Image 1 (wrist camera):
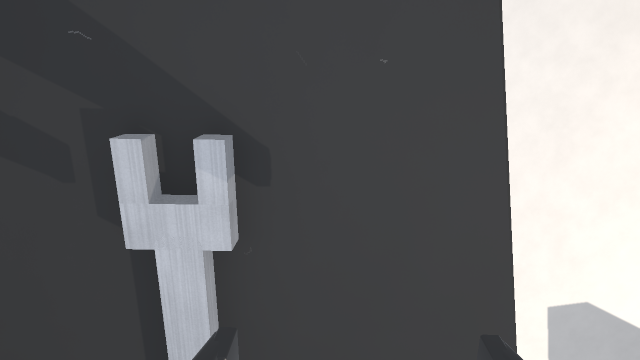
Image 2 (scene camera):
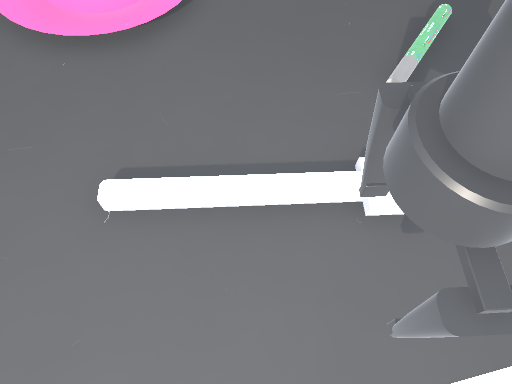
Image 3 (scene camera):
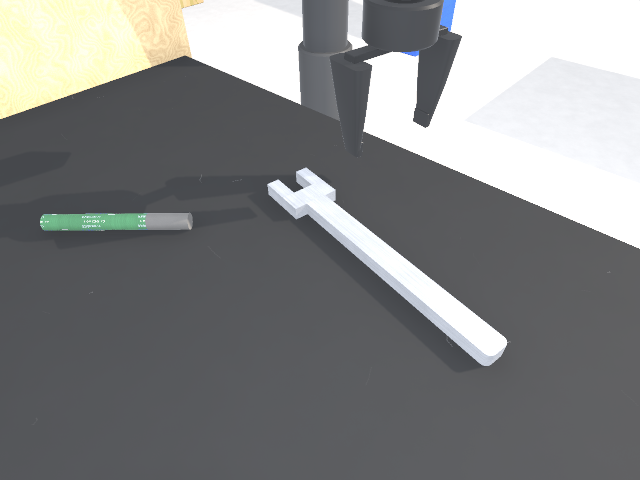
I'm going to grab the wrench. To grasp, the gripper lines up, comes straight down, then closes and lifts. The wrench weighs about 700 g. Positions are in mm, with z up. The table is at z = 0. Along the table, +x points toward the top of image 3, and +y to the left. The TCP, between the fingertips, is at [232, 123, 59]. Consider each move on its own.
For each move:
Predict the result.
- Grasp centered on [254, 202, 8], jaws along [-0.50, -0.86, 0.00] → A finger catches its edge, and pushes it aside.
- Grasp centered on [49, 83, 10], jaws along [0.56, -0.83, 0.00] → It swings in the fingers, since they grip too far from its center of mass.
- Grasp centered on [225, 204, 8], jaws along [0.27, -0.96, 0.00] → It swings in the fingers, since they grip too far from its center of mass.
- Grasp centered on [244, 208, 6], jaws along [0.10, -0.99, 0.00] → It swings in the fingers, since they grip too far from its center of mass.
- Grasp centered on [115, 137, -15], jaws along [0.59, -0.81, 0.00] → A finger hits the table on the way in.
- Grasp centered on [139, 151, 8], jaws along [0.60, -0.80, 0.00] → It's held firmly, and lifts cleanly.
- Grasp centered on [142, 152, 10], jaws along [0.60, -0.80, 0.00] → It's held firmly, and lifts cleanly.
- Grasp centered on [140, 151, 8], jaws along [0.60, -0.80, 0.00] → It's held firmly, and lifts cleanly.
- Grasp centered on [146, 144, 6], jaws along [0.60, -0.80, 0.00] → It's held firmly, and lifts cleanly.
